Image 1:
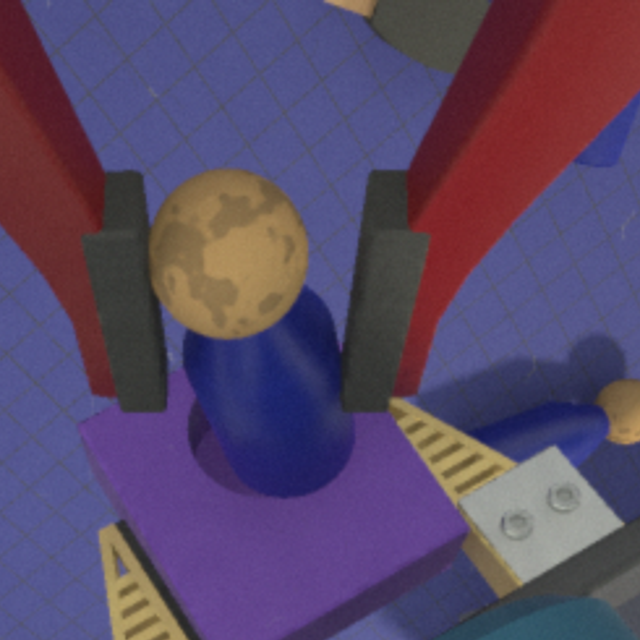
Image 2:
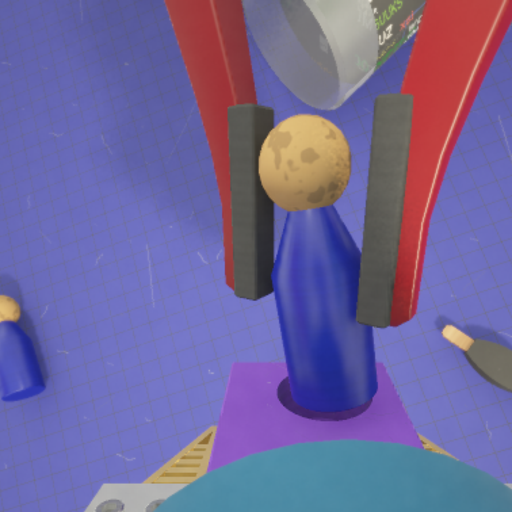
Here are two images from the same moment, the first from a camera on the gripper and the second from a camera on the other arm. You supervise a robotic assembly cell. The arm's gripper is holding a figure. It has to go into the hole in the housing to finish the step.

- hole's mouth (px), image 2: (324, 392)
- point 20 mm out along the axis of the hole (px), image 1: (264, 357)

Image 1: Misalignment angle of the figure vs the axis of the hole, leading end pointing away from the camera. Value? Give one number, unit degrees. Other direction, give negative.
1
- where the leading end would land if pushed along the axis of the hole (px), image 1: (289, 449)
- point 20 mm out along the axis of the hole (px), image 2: (328, 310)
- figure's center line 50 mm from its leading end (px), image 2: (301, 137)

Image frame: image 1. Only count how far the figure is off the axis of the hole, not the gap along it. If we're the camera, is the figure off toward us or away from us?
toward us

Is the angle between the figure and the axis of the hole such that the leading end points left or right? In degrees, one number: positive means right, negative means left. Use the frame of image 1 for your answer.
10

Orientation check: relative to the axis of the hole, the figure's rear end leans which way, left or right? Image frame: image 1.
left
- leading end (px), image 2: (334, 390)
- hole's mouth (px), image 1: (262, 427)
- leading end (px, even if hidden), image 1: (290, 438)
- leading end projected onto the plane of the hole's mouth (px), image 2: (333, 404)
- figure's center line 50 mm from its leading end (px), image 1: (218, 227)
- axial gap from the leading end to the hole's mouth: 3.6 mm

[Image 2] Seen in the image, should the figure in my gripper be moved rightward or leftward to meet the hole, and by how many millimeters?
Leftward, 2.2 mm

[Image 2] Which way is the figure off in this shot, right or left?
It's off to the right.
